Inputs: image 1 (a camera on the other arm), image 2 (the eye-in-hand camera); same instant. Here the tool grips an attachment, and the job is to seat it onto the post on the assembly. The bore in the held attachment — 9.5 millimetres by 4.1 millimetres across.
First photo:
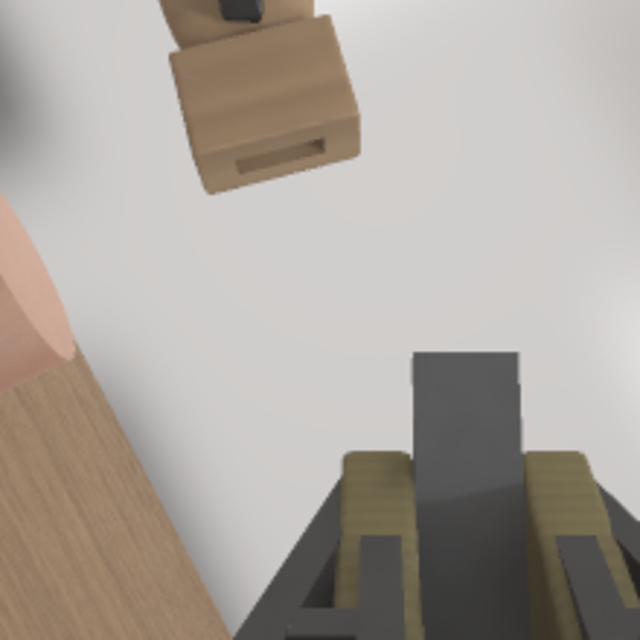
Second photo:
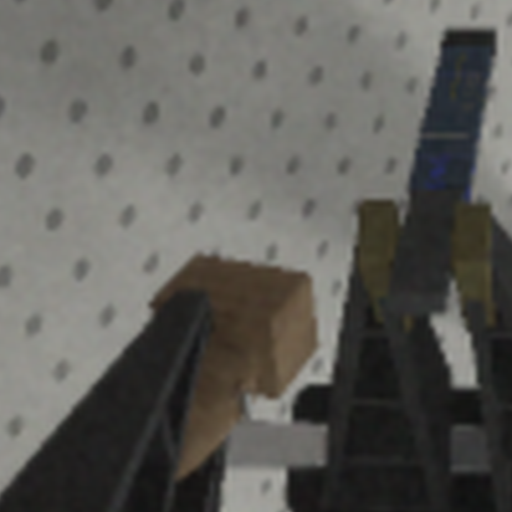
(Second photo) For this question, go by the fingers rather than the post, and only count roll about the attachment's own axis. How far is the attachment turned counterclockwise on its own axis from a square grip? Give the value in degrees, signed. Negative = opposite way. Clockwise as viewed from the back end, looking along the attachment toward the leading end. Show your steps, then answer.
Across its leading end, its midline runs from (199, 290) to (316, 311)
Square in the fingers, that would run from (199, 289) to (316, 311)
So it's rolled about 0°
Final answer: 0
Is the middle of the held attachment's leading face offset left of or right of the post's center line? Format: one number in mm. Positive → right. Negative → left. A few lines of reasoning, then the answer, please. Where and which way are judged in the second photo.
Leading end at (257, 300), post at (416, 304)
Gap along the axis ≈ 24.4 mm
Pushed straight on, it lands at (291, 206)
Its miss has a component of 147.3 px left
Scale that way ≈ 6.79 px/mm
Offset = 147.3 / 6.79 = 21.7 mm
Final answer: -21.7
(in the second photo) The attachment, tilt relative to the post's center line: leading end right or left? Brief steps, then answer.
Leading end at (257, 300)
10 mm back along its center line: (221, 341)
If it were straight, that would be at (241, 345)
The difference has a component of 20.7 px left
At about 7.9 px/mm, that's 20.7 / 7.9 = 2.6 mm
Its back end leans asin(2.6 / 10) = 15° that way, so its leading end points right
Final answer: right
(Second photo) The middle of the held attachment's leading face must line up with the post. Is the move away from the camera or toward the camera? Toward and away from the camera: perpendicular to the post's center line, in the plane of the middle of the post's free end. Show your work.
The second photo: leading end at (257, 300), post at (416, 304)
The first photo: leading end at (281, 156), post at (464, 355)
Let g be the gap along the axis, d the offset away from the second photo's camera, and s the offset to the right in the second photo
s ≈ -21.7 mm
In the second photo it looks 3.5 mm out along the axis: 0.57 g + 0.82 d + 0.07 s = 3.5
In the first photo it looks 20.7 mm out along the axis: 0.98 g + 0.2 d + 0.05 s = 20.7
Solving: g = 24.4 mm, d = -10.9 mm
Final answer: away
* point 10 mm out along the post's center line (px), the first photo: (461, 242)
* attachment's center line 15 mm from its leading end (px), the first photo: (247, 33)
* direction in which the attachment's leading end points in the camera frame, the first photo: [0.27, 0.89, -0.37]
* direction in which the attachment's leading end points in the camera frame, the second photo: [0.30, -0.52, 0.80]
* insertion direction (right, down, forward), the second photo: [0.03, -0.56, 0.83]
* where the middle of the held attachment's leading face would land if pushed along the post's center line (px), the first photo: (273, 391)
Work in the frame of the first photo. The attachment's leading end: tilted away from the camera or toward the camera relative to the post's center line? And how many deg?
toward, 1 deg
